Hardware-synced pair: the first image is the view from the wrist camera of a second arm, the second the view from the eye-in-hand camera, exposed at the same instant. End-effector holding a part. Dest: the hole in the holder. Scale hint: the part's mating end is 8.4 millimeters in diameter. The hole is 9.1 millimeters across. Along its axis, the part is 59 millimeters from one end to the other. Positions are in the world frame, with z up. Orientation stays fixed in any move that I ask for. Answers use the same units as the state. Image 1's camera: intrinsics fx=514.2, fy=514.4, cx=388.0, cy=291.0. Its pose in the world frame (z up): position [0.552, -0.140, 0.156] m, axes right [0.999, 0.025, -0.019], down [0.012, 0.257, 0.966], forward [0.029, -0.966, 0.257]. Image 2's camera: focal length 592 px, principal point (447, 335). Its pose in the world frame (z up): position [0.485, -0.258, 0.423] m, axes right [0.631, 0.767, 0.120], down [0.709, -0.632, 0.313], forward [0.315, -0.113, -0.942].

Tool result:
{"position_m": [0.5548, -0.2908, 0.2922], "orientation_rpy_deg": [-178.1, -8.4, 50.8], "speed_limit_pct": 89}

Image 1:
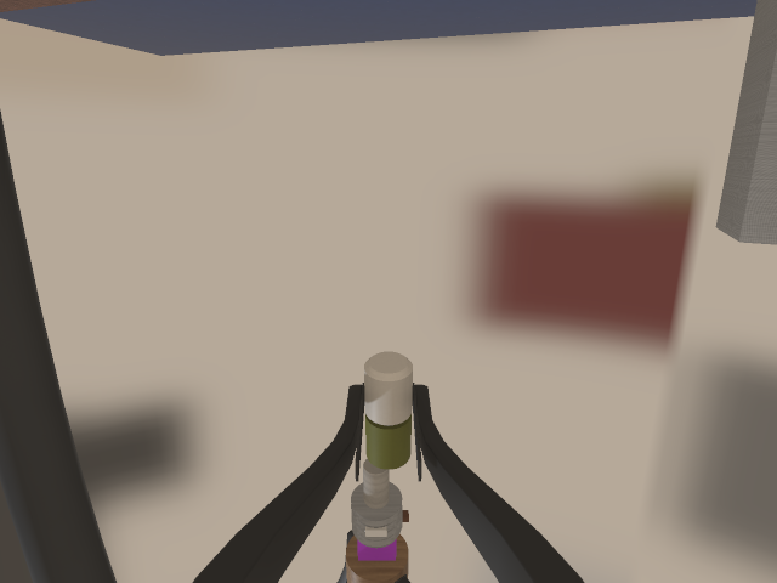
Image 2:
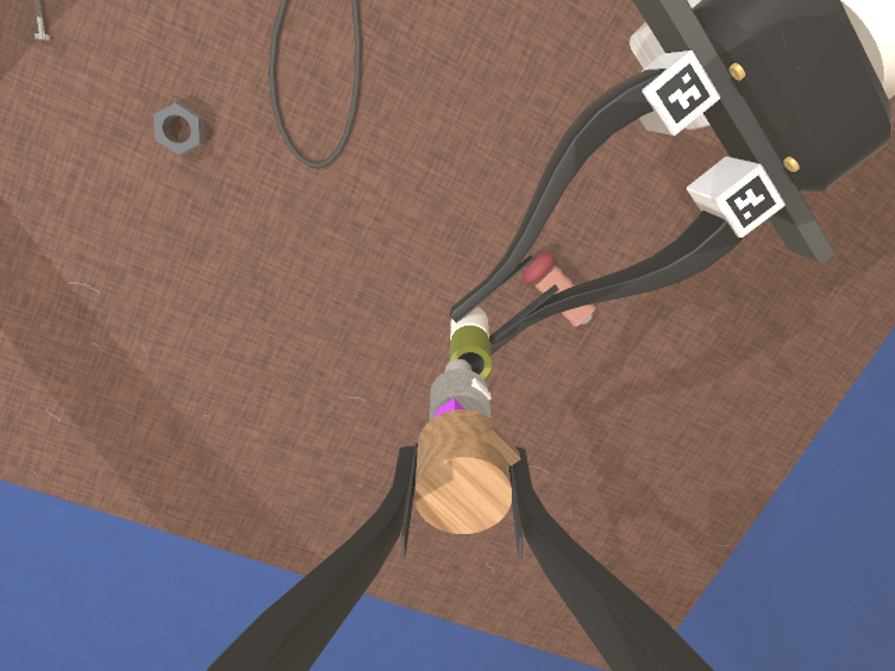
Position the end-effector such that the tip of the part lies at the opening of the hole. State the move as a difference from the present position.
[0.0038, 0.0032, -0.0063]
